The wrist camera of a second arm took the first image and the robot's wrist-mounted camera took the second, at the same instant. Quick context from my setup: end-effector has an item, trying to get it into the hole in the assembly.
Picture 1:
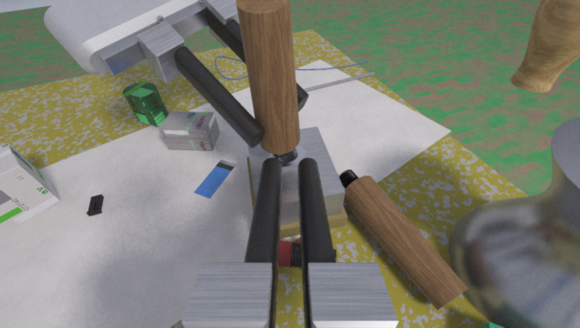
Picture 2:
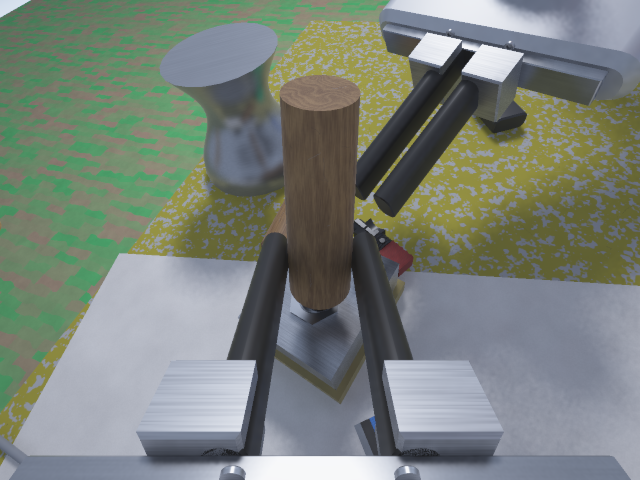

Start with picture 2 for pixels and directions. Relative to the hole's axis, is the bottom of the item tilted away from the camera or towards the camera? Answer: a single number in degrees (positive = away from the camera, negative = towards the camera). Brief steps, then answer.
Bottom at x=319, y=300
50 mm back along its center line: x=319, y=243
If it were straight, that would be at x=304, y=255
The difference has a component of 7.5 px away from the camera
At about 1.85 px/mm, that's 7.5 / 1.85 = 4.1 mm
Its back end leans asin(4.1 / 50) = 5° that way, so its bottom points towards the camera
So: -5
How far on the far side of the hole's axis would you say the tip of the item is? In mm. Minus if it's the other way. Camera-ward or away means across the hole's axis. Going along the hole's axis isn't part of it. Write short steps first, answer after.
Picture 2: bottom at x=319, y=300, hole at x=314, y=298
Picture 1: bottom at x=280, y=150, hole at x=287, y=153
Let g be the gap along the axis, d the offset away from picture 2's camera, and s the offset to the right in picture 2
s ≈ 2.7 mm
In picture 2 it looks -2.4 mm out along the axis: 0.43 g + 0.9 d - 0.01 s = -2.4
In picture 1 it looks 3.0 mm out along the axis: 0.71 g - 0.34 d - 0.62 s = 3.0
Solving: g = 4.3 mm, d = -4.7 mm
So: -4.7
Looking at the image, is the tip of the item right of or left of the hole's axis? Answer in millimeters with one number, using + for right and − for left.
2.7
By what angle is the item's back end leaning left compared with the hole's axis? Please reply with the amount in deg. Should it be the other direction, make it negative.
-10
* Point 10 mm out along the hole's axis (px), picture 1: x=287, y=145
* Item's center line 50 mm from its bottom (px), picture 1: x=275, y=107
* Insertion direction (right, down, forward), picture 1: [0.03, 0.68, 0.73]
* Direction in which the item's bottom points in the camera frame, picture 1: [0.04, 0.53, 0.85]
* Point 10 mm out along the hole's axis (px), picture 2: x=311, y=291
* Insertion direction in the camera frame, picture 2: [0.14, 0.55, 0.82]
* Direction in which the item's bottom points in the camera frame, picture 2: [0.00, 0.66, 0.75]
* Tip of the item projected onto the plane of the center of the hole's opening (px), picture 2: x=321, y=303
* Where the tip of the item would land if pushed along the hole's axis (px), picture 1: x=281, y=154
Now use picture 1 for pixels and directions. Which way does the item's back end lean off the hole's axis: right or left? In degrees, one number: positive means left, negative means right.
1
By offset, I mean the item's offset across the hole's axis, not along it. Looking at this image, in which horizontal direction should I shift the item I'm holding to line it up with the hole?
To the right.
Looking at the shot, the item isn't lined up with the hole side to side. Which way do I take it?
Right
